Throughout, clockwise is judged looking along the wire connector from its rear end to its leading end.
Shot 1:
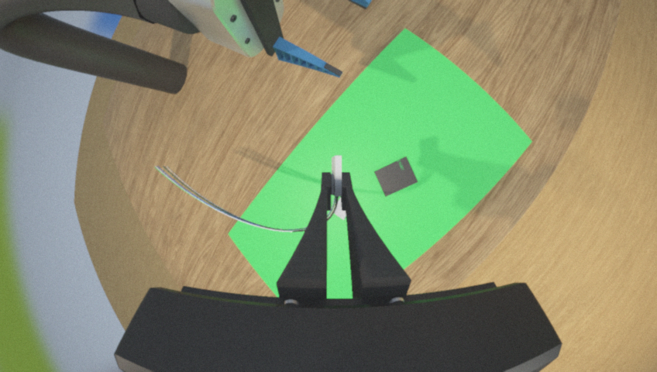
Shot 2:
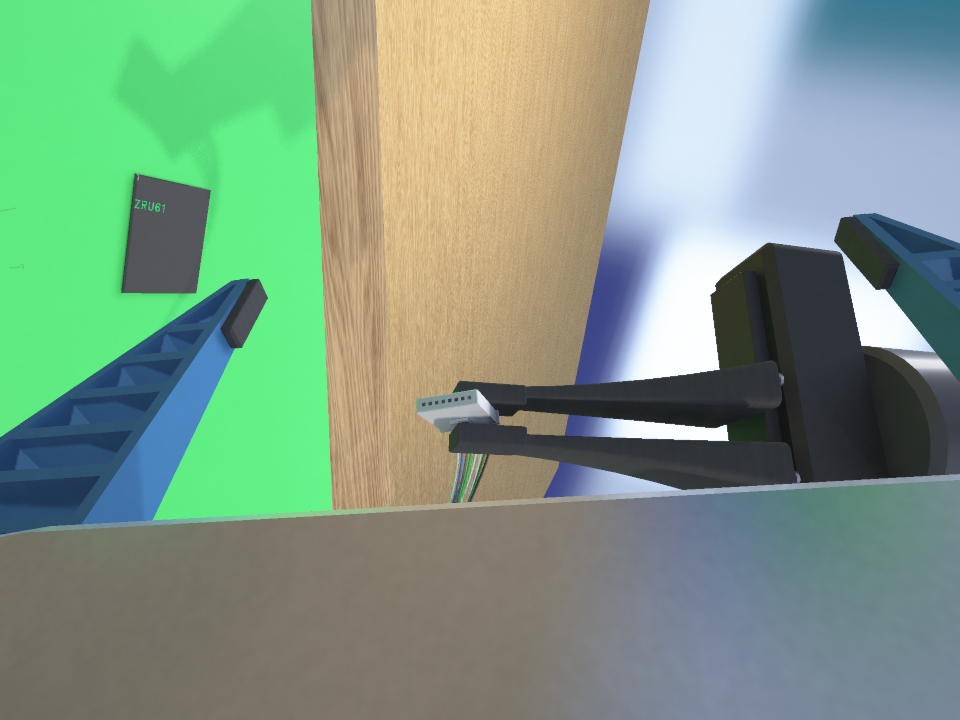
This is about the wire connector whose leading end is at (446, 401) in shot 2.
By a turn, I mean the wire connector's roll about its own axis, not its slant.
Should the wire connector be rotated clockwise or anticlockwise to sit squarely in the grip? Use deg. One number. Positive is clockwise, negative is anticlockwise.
-6.0

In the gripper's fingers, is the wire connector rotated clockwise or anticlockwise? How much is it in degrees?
Clockwise, 6.0°
